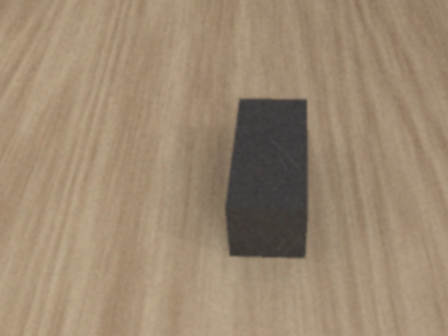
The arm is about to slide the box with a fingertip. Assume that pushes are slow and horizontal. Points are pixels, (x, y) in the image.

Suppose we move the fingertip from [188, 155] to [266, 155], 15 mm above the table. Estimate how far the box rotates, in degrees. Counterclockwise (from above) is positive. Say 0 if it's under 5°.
-42

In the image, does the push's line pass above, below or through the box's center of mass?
Above it

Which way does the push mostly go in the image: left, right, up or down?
right
